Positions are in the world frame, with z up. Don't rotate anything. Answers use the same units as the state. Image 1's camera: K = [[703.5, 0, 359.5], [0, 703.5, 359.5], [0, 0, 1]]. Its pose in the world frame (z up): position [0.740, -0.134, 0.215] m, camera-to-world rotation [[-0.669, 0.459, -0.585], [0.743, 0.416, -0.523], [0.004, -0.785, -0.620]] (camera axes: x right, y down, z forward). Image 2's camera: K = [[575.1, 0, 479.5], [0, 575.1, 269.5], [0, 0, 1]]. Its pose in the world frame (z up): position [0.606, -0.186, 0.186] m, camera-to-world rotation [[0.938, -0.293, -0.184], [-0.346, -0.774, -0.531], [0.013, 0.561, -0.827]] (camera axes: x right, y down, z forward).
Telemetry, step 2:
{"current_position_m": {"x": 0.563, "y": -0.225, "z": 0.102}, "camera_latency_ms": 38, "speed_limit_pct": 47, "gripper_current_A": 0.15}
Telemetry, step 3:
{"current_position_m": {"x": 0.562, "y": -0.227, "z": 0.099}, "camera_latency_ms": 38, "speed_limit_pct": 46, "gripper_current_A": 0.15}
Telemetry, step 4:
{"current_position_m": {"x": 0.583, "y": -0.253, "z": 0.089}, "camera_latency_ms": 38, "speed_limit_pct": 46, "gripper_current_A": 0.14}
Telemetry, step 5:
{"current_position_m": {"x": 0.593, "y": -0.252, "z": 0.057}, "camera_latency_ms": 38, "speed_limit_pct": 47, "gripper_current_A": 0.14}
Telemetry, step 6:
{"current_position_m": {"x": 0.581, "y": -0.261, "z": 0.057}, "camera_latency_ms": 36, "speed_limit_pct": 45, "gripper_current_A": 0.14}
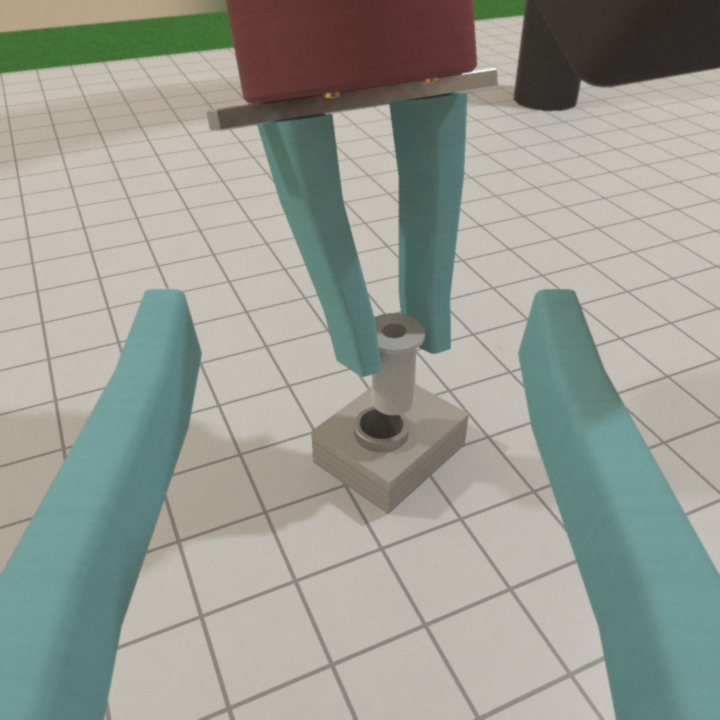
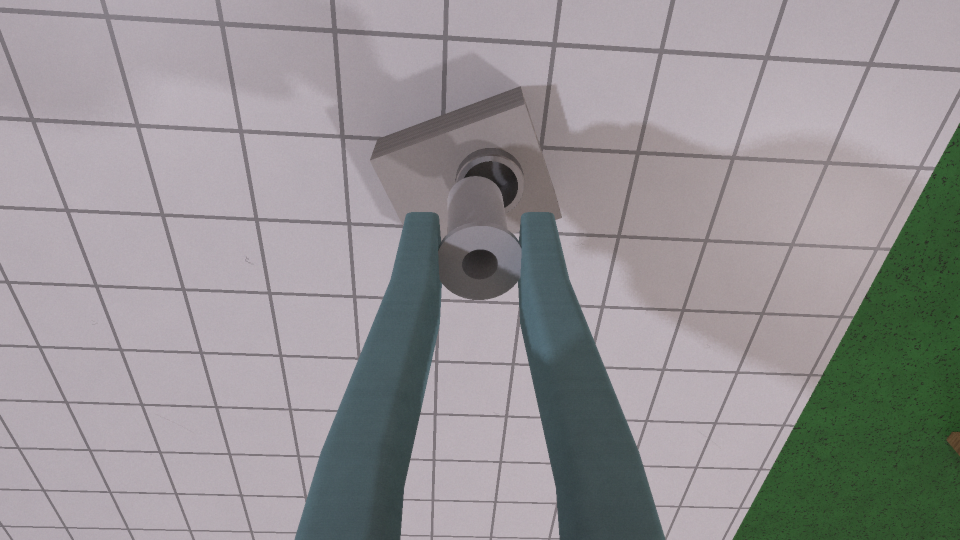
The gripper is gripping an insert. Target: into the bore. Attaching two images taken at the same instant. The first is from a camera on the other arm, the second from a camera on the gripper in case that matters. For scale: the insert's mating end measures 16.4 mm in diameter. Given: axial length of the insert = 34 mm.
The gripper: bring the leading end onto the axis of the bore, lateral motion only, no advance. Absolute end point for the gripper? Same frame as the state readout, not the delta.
{"x": 0.585, "y": -0.263, "z": 0.057}

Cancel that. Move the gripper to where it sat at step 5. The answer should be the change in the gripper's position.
{"x": 0.012, "y": 0.009, "z": 0.000}

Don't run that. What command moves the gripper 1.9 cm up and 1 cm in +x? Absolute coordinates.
{"x": 0.591, "y": -0.261, "z": 0.076}
